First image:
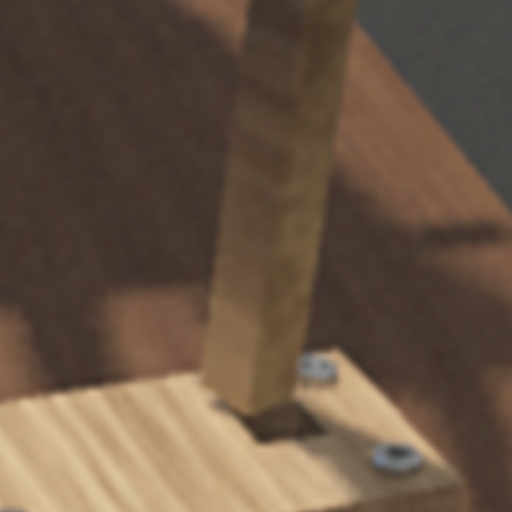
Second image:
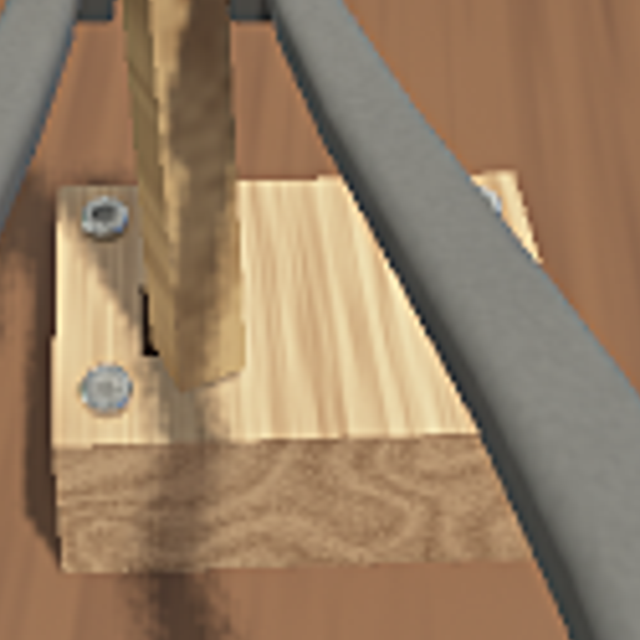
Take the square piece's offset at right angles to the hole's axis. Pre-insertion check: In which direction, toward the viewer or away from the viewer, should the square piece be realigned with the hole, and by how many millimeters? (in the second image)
Away from the viewer, 5 mm

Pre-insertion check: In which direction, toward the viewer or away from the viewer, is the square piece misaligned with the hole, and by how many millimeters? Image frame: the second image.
Toward the viewer, 5 mm

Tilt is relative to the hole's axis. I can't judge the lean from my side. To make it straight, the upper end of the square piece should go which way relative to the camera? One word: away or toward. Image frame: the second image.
toward

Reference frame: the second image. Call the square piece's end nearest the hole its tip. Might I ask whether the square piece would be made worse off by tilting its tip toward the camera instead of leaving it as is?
Yes

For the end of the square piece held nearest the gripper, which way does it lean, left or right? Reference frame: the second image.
left

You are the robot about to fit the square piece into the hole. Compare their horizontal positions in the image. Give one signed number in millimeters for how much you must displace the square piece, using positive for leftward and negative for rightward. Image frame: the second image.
+2 mm

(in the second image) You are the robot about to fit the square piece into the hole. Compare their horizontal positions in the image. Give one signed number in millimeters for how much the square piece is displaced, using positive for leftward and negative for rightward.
-2 mm

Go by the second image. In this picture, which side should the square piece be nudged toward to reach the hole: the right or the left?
It should be nudged toward the left.

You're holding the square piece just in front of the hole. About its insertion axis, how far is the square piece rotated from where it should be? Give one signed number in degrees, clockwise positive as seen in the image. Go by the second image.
-21°
